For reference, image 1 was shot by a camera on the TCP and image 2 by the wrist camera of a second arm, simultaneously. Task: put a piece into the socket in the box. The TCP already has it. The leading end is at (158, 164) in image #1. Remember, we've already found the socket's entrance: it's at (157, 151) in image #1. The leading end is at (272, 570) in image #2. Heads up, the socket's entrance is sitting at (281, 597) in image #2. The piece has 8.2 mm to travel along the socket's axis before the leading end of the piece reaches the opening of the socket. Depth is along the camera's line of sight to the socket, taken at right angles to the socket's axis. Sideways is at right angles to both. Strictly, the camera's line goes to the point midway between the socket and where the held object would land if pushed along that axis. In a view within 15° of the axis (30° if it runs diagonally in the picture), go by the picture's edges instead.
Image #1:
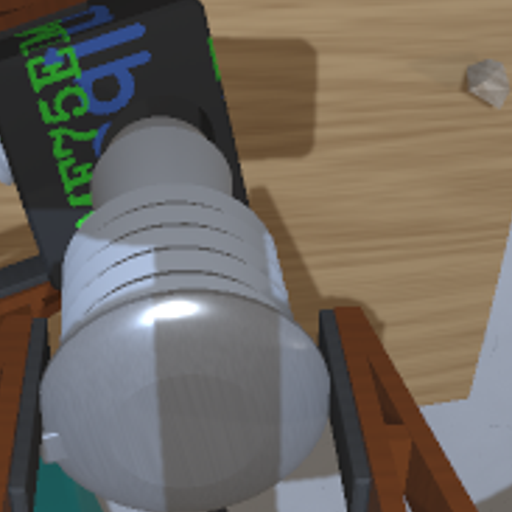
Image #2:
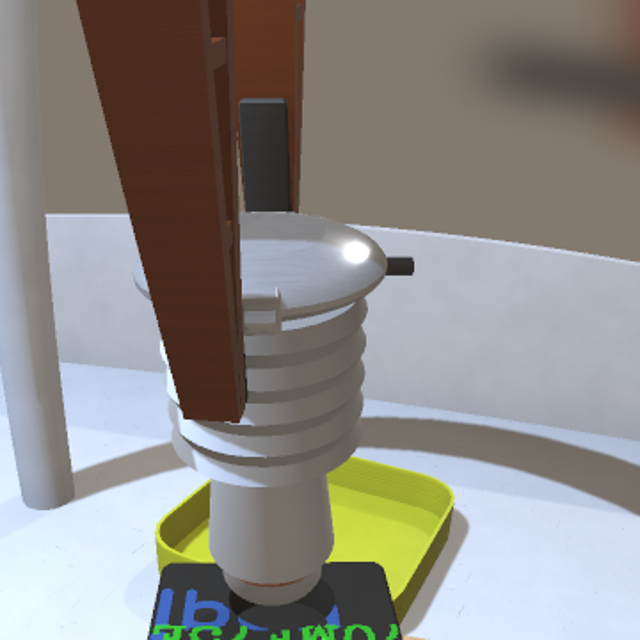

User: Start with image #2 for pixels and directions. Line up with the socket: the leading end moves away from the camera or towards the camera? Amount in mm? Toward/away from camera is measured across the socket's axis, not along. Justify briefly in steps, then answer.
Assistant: Image #2: leading end at (272, 570), socket at (281, 597)
Image #1: leading end at (158, 164), socket at (157, 151)
Let g be the gap along the axis, d the offset away from image #2's camera, and s the offset to the right in image #2
s ≈ -2.0 mm
In image #2 it looks 5.7 mm out along the axis: 0.82 g + 0.57 d = 5.7
In image #1 it looks -1.1 mm across the axis (right is positive): 0.96 d - 0.28 s = -1.1
Solving: g = 8.2 mm, d = -1.7 mm
Final answer: away, 1.7 mm
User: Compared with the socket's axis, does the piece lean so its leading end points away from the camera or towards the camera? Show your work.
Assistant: If it were straight, the piece would be seen about 57° from end-on
It's seen about 44° from end-on
Its rear end leans 57 - 44 = 13° towards the camera, so its leading end points away from the camera
Final answer: away
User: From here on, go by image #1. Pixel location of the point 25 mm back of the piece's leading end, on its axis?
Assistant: (166, 238)
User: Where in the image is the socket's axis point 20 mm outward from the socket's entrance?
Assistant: (189, 201)
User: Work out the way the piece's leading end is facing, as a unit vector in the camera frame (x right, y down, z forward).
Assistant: [-0.05, -0.38, 0.92]
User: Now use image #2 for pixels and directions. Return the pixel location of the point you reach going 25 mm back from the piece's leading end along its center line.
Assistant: (268, 476)
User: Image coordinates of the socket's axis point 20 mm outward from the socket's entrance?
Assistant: (283, 516)
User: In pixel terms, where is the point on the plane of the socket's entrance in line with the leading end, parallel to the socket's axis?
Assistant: (272, 602)
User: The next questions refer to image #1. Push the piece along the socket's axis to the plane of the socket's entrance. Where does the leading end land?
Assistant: (146, 144)
